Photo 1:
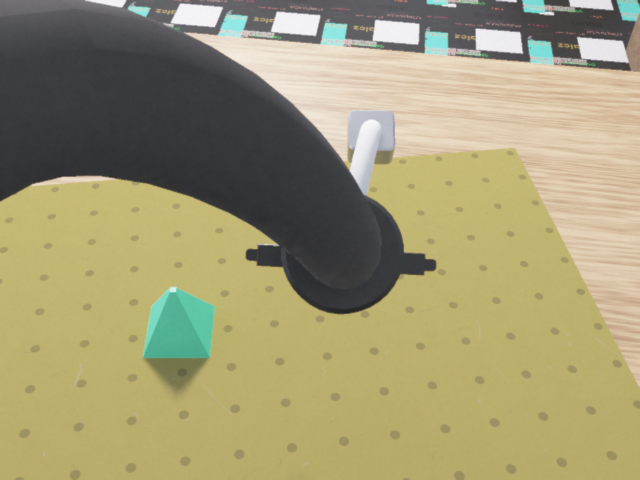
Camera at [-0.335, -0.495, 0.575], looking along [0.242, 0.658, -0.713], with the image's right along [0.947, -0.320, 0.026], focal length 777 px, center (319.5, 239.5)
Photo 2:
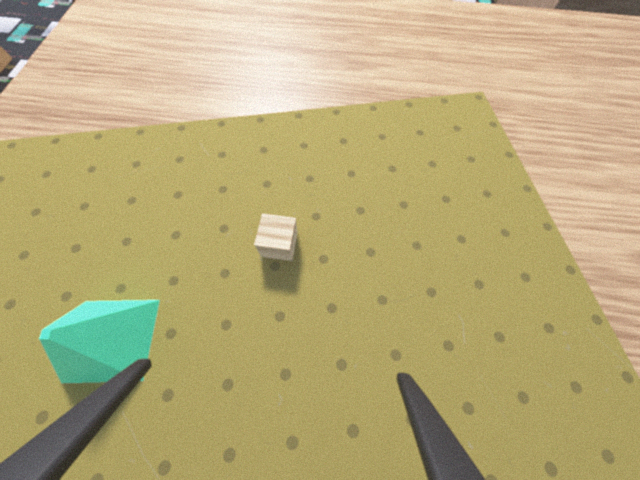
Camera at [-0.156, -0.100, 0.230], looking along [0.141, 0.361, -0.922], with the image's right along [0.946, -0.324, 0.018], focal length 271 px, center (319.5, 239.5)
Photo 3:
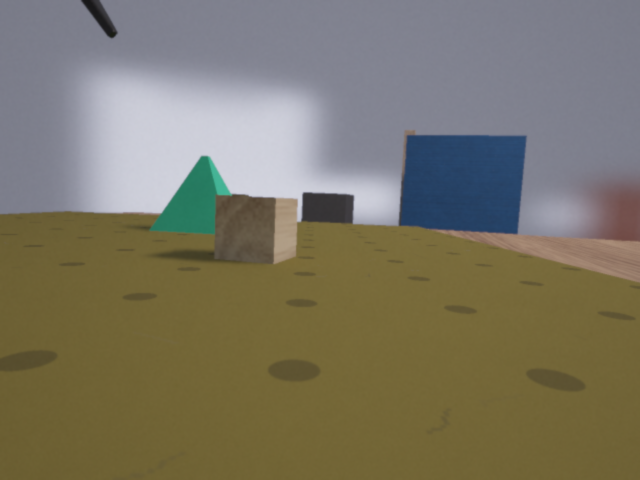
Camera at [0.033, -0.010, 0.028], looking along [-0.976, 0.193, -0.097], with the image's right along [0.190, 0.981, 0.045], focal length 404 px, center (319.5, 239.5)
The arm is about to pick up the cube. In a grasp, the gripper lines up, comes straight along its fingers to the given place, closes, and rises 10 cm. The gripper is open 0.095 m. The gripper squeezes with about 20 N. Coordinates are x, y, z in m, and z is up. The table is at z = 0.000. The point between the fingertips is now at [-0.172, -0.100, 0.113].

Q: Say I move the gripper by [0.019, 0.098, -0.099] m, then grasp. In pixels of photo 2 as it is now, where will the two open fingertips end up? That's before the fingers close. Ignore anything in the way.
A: [226, 234] and [335, 240]

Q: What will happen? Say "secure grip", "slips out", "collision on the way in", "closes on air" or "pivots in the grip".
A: secure grip

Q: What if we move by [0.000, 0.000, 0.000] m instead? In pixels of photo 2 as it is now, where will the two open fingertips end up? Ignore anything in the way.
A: [151, 363] and [396, 376]

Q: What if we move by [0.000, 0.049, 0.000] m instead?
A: [140, 251] and [350, 262]
